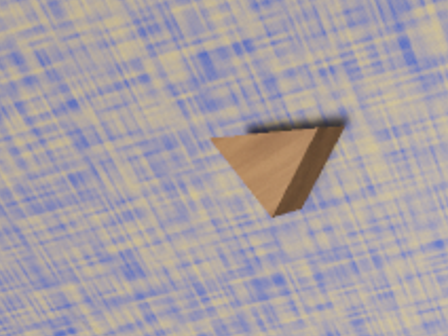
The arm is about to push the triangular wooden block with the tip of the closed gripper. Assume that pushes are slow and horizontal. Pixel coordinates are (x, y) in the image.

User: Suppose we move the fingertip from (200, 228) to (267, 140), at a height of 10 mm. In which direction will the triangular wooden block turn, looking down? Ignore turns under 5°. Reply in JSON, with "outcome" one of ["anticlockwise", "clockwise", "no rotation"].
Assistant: {"outcome": "clockwise"}
